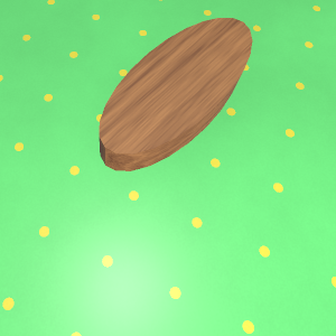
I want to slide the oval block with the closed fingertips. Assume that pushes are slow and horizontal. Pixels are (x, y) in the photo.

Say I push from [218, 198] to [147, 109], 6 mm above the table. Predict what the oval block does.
It slides, and turns clockwise by about 30° (seen from above).
